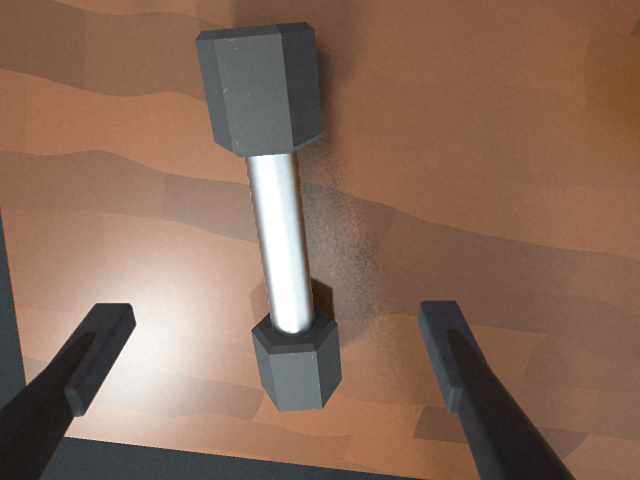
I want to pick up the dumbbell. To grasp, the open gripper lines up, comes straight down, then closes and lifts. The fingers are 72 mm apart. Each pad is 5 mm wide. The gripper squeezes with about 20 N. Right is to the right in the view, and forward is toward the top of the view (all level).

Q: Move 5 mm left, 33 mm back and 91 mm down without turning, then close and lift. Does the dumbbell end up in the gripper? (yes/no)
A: no

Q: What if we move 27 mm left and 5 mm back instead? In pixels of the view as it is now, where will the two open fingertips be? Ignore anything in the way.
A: (36, 331) and (314, 329)

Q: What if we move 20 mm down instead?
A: (159, 273) and (403, 271)

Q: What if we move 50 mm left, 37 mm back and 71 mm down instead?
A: (96, 284) and (260, 283)

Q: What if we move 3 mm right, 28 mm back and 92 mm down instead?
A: (225, 244) and (377, 243)

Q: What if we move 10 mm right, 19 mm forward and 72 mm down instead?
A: (221, 159) and (408, 158)

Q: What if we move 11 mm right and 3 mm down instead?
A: (180, 306) and (455, 304)

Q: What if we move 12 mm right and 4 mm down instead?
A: (187, 305) and (459, 303)

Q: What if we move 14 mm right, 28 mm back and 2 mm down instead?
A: (204, 386) and (453, 384)
